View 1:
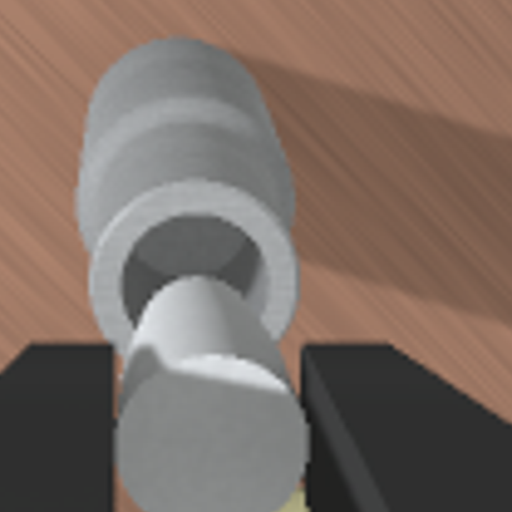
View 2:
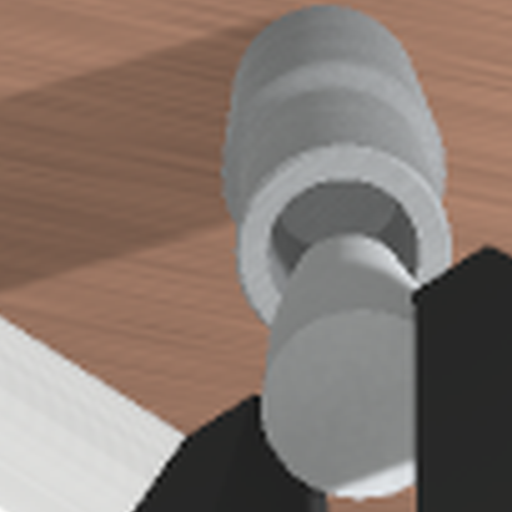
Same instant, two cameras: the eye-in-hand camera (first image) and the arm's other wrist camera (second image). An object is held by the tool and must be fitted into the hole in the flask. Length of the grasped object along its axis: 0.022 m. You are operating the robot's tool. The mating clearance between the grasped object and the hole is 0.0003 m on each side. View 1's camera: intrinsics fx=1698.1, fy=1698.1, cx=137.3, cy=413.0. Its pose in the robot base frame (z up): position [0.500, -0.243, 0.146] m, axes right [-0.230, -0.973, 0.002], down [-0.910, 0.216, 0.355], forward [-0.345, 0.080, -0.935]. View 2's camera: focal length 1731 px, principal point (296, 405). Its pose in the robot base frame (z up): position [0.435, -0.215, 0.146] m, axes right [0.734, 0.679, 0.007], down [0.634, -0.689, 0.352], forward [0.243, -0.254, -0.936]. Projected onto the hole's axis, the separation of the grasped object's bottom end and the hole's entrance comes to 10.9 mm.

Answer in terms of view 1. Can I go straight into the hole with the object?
Yes. It's lined up and straight, so slide it straight in.
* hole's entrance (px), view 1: (195, 286)
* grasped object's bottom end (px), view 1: (197, 332)
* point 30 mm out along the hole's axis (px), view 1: (211, 424)
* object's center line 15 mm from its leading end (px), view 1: (206, 404)
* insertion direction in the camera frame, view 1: [0.00, -0.35, 0.93]
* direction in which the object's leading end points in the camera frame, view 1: [0.00, -0.35, 0.94]
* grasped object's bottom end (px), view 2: (348, 292)
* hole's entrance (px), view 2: (343, 254)
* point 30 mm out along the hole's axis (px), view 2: (359, 390)
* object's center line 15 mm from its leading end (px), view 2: (356, 363)
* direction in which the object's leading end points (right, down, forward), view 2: [0.00, -0.35, 0.94]
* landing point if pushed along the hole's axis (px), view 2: (343, 250)
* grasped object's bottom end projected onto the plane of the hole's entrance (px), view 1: (192, 289)
